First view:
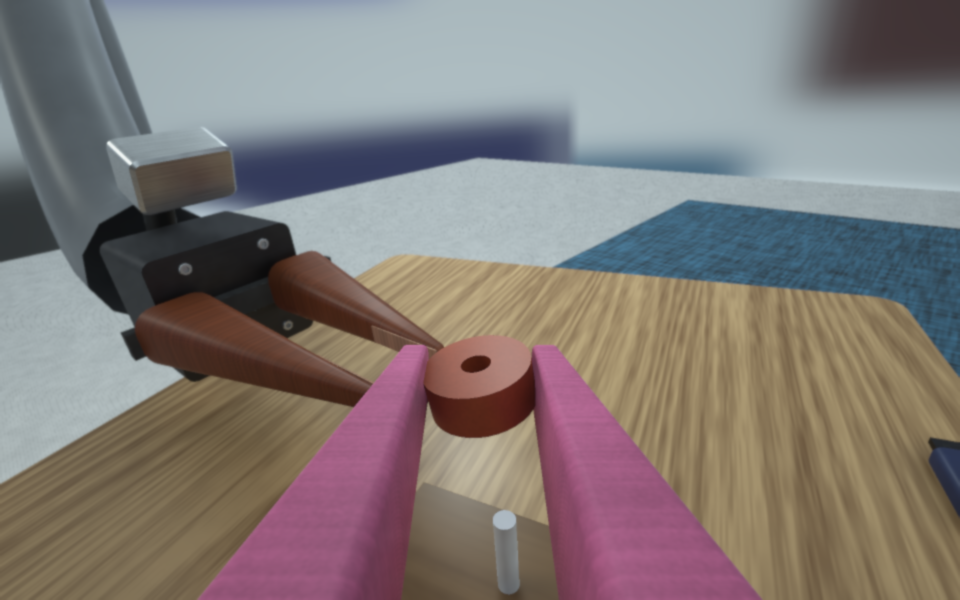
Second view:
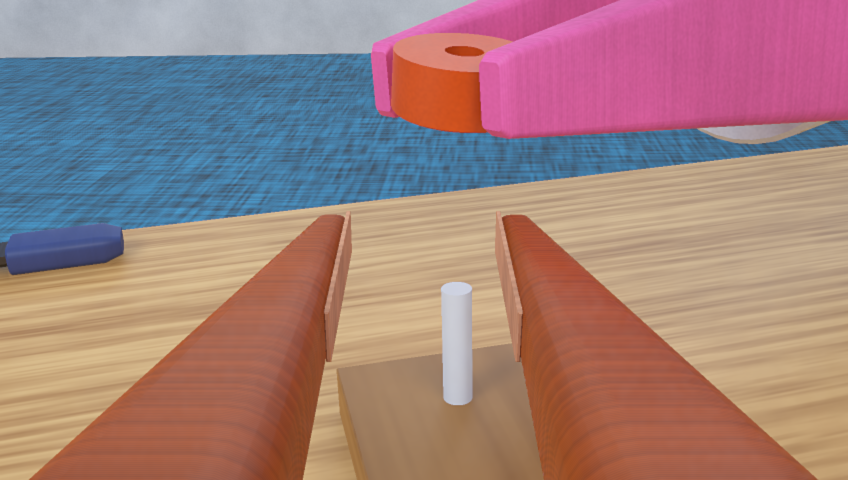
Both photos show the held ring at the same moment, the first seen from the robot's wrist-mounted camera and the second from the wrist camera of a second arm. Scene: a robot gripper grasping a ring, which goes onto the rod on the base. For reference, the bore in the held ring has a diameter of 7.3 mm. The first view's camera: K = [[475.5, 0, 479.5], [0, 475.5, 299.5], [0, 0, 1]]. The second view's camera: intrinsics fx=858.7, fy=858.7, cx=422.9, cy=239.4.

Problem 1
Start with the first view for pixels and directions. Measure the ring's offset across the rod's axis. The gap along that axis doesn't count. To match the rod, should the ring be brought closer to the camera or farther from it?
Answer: Closer

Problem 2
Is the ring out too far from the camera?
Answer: Yes
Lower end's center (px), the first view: [484, 401]
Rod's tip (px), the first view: [504, 519]
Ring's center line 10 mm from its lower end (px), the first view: [476, 367]
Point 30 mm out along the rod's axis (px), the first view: [498, 433]
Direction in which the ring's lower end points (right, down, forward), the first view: [0.18, 0.89, 0.42]
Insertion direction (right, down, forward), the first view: [0.07, 0.91, 0.41]
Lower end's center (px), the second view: [459, 109]
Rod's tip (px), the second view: [456, 288]
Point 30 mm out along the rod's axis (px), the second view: [454, 150]
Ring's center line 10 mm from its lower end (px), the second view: [463, 57]
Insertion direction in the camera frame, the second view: [0.03, 0.92, 0.39]
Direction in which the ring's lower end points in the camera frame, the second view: [-0.05, 0.88, 0.46]
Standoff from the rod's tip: 39.1 mm
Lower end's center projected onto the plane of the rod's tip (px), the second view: [461, 294]
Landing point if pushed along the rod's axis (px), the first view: [493, 516]

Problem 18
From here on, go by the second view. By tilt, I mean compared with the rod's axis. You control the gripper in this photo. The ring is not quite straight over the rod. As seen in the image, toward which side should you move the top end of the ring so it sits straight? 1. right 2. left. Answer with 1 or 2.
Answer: 2

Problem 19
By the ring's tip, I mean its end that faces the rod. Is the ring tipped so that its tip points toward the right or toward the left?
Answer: Its tip points toward the left.

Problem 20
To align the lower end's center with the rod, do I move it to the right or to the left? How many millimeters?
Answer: Left, 1.1 mm
